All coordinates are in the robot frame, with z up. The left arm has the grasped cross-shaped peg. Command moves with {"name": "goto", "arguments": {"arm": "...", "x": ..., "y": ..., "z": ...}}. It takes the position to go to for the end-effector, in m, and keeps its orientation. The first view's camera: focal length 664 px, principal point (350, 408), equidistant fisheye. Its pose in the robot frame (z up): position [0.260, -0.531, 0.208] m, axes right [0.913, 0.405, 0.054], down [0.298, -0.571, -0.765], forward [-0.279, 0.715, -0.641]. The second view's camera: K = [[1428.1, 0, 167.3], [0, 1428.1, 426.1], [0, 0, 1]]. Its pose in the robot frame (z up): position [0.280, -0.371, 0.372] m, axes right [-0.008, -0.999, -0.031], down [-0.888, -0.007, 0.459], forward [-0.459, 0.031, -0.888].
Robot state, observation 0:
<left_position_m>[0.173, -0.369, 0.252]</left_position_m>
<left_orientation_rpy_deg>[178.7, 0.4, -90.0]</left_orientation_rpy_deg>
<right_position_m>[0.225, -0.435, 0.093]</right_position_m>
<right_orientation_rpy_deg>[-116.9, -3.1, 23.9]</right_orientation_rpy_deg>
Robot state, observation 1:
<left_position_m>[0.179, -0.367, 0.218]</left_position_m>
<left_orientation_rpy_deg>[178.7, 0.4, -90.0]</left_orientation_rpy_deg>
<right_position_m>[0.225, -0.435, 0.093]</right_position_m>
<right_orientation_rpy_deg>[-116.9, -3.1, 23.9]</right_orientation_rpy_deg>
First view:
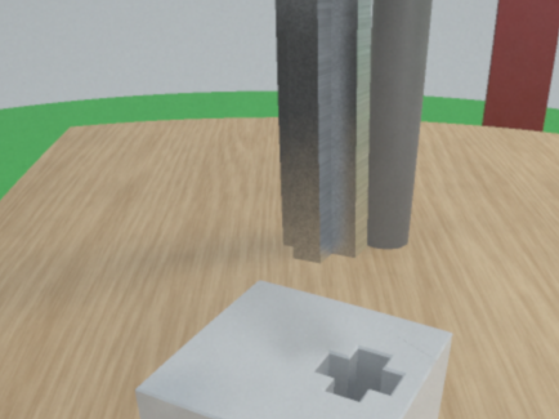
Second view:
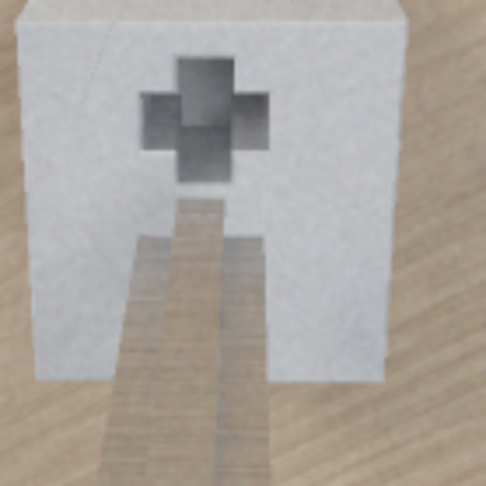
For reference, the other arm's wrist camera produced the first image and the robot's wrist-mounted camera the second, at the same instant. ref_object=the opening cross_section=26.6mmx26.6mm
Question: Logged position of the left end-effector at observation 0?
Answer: [0.173, -0.369, 0.252]
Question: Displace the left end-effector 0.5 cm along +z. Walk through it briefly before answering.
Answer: Now at [0.179, -0.367, 0.218]
Move by [0.000, 0.000, 0.005]
x: 0.179 + 0.000 = 0.179
y: -0.367 + 0.000 = -0.367
z: 0.218 + 0.005 = 0.223
So: {"name": "goto", "arguments": {"arm": "left", "x": 0.179, "y": -0.367, "z": 0.223}}
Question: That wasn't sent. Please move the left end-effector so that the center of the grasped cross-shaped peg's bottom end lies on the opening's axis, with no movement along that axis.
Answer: {"name": "goto", "arguments": {"arm": "left", "x": 0.193, "y": -0.367, "z": 0.218}}
